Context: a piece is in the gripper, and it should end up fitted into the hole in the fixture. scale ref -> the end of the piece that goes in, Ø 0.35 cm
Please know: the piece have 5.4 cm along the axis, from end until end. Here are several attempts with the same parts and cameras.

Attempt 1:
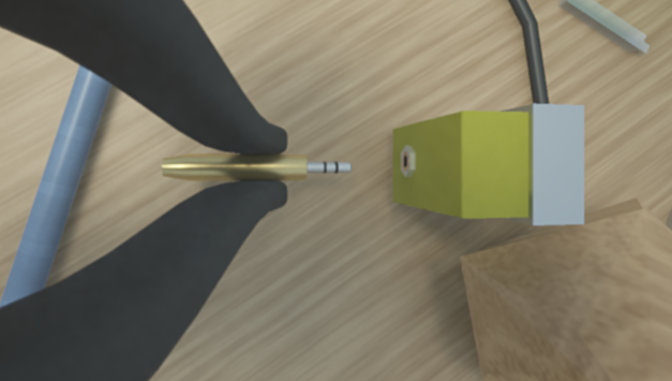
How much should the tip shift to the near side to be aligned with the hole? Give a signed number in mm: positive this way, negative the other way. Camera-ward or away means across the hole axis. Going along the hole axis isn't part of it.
1.8

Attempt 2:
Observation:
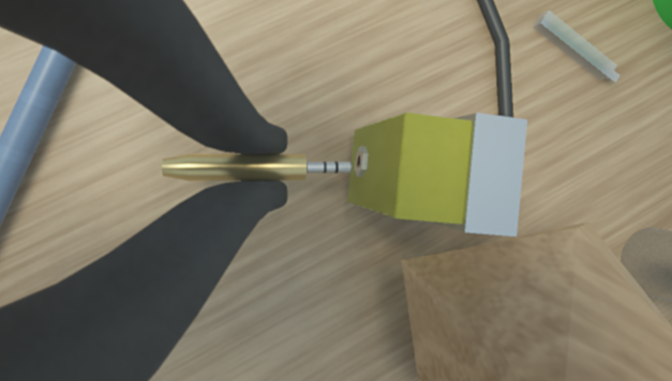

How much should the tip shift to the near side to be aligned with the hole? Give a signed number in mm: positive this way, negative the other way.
-3.3

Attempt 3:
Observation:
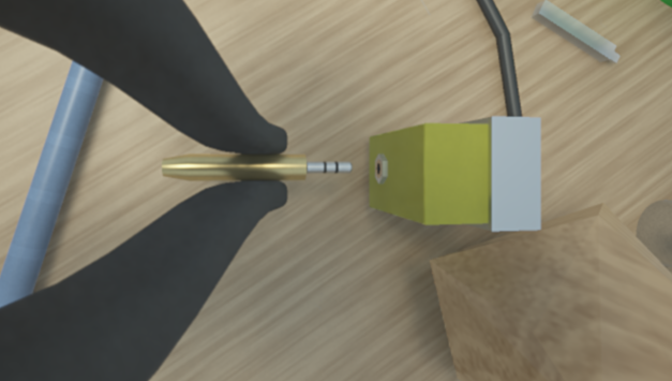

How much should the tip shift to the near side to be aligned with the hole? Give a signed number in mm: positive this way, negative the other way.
-6.7

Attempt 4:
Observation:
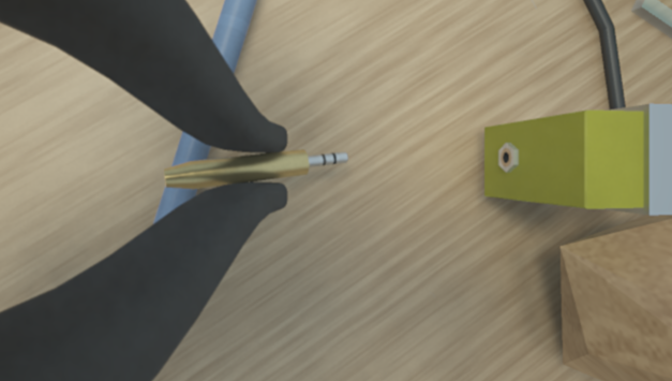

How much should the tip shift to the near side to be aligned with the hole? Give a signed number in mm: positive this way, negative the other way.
2.7

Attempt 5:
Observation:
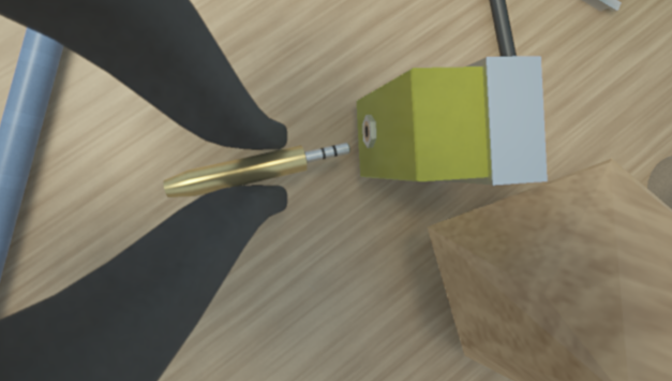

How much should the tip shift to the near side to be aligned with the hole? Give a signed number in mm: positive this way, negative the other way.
3.7

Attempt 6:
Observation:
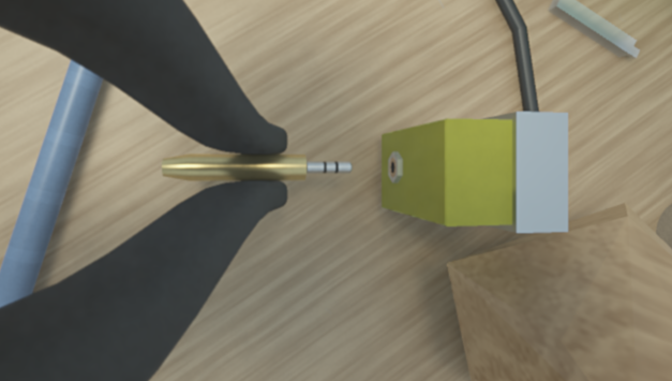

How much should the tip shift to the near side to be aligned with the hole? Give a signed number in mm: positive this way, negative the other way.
0.0

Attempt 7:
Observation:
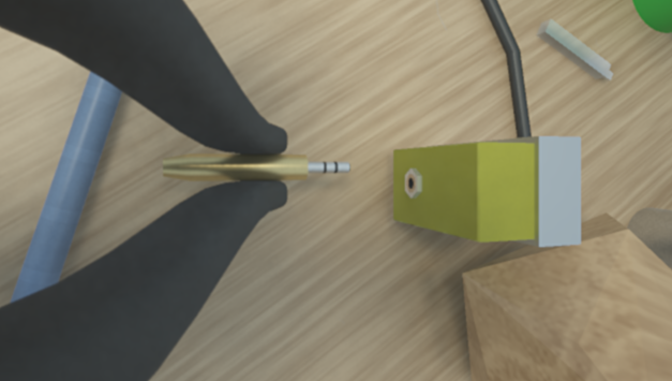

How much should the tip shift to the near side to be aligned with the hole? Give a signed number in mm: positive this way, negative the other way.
-0.5

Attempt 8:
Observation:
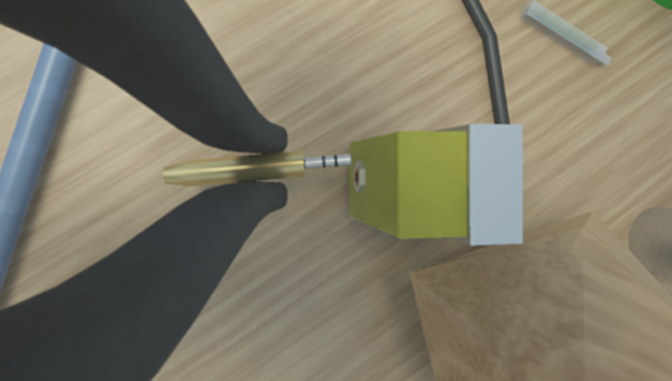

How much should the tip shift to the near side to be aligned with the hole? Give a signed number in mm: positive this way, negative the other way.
-5.7
